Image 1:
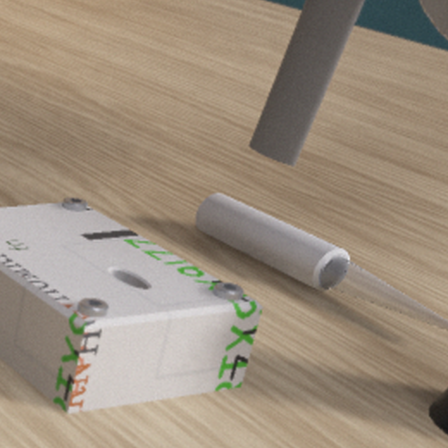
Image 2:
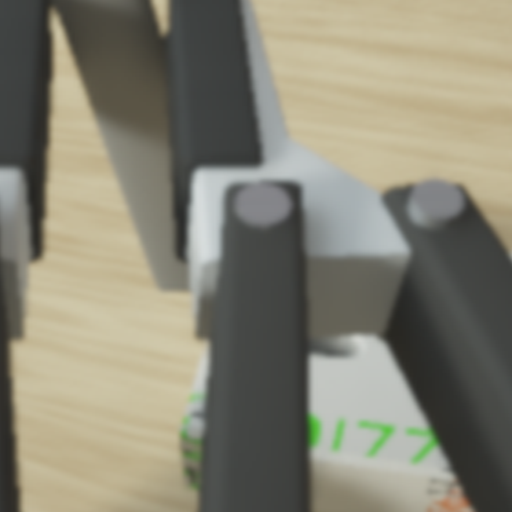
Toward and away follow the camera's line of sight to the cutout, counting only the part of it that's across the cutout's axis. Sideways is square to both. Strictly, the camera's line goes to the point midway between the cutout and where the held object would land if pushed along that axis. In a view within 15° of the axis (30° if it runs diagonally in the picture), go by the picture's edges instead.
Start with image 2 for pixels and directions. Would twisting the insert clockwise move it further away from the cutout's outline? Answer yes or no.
No
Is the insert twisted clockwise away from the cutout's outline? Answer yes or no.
No
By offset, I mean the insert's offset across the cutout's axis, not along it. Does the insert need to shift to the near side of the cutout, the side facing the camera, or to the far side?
far
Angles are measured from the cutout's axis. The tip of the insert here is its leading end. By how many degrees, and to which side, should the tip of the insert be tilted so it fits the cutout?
8° to the left
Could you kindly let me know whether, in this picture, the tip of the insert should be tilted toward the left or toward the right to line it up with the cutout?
The tip should be tilted toward the left.
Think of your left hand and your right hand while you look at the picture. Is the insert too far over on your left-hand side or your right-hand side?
It's too far over on the left-hand side.
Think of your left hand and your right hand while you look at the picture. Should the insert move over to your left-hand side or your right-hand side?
It should move over to the right-hand side.
